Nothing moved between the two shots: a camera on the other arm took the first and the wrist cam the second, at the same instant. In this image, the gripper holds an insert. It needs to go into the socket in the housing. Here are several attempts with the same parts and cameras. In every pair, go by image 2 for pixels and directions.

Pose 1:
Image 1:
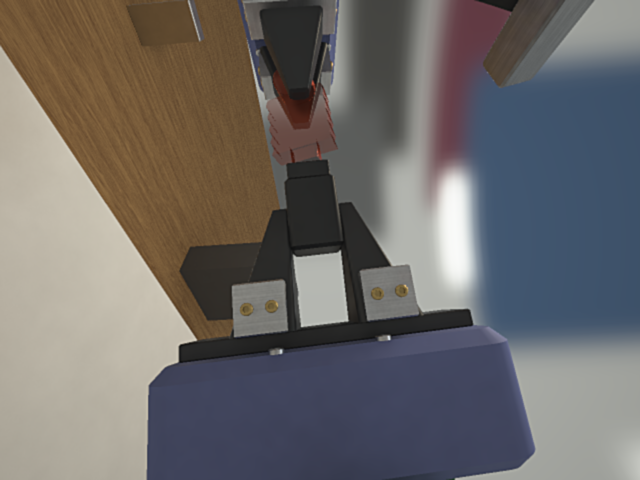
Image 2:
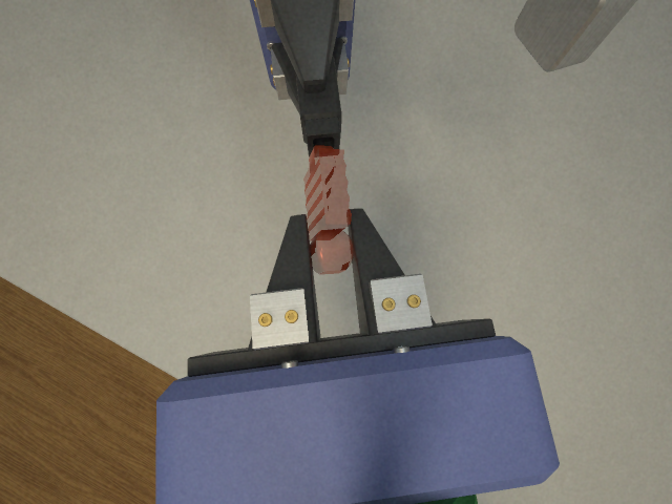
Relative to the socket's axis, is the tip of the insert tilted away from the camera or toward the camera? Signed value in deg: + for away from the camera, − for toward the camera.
-2
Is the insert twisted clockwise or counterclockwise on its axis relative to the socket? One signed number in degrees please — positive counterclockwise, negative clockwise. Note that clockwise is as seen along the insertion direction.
-16
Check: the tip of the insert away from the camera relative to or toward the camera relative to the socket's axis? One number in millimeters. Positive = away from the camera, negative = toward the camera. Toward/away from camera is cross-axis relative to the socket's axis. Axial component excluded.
0
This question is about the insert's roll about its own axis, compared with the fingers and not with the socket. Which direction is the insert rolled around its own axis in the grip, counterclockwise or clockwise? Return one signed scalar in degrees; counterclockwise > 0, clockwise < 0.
-16
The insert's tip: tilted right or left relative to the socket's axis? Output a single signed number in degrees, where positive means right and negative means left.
1
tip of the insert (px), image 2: (320, 152)

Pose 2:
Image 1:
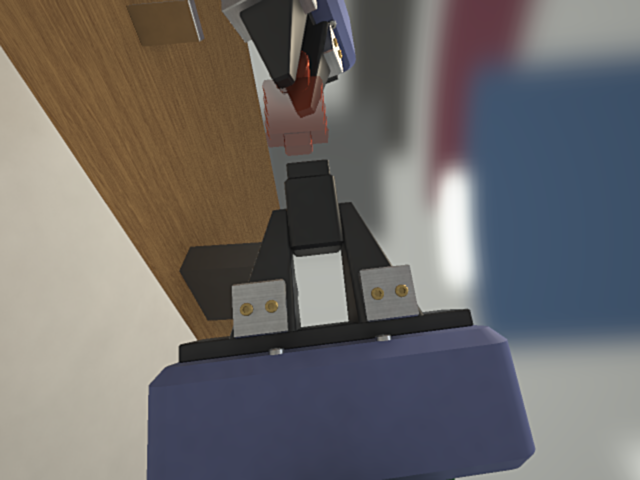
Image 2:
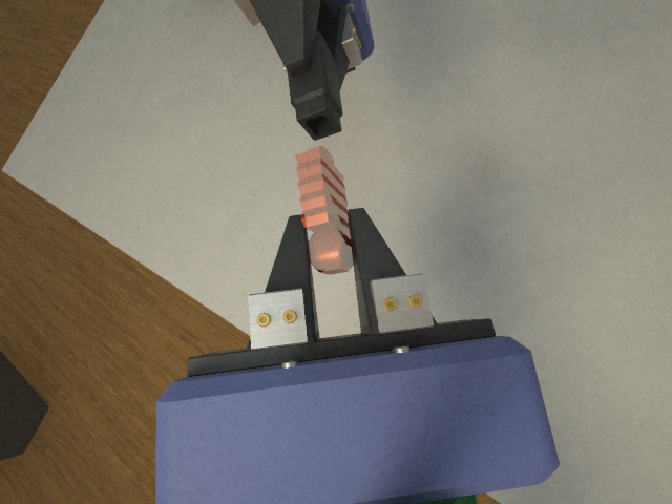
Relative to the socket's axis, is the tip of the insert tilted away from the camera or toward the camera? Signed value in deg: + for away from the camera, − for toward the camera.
1
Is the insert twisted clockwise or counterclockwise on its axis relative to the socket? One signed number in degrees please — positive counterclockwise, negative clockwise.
0
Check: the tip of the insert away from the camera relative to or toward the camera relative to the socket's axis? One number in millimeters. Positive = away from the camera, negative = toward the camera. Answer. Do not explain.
4
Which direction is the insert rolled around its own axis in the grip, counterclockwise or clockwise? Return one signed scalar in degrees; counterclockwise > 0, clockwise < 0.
22
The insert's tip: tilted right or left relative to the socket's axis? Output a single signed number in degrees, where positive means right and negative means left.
0
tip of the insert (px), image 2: (319, 154)
